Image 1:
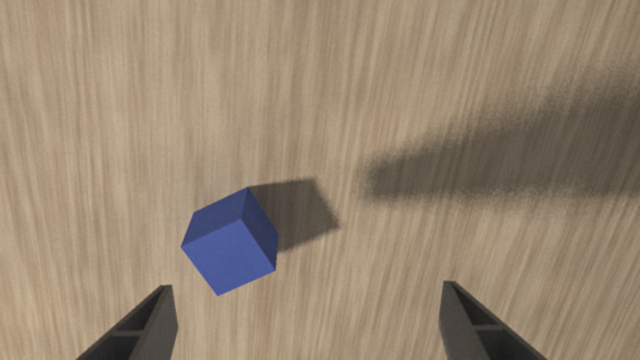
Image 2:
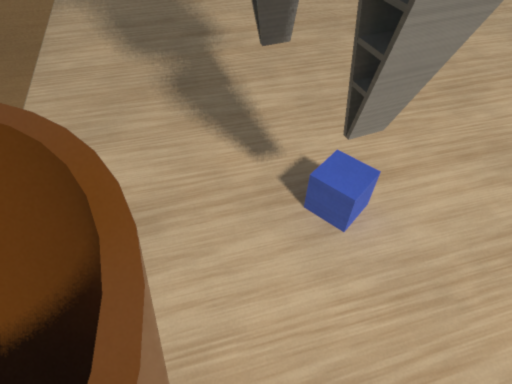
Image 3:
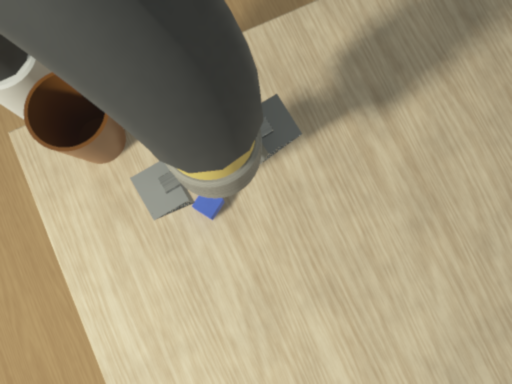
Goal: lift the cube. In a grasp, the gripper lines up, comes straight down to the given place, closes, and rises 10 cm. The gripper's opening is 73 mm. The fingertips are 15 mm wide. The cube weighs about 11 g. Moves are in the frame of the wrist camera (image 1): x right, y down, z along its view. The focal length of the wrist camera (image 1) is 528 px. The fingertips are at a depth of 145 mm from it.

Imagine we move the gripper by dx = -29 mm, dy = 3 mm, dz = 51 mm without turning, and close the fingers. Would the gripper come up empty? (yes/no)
yes

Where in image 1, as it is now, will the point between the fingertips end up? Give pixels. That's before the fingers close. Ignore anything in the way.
(233, 281)

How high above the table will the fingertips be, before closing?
12 mm

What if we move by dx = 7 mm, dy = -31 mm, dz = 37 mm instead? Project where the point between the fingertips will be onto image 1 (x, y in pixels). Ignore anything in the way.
(331, 189)

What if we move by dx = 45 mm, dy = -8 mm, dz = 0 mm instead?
(470, 276)
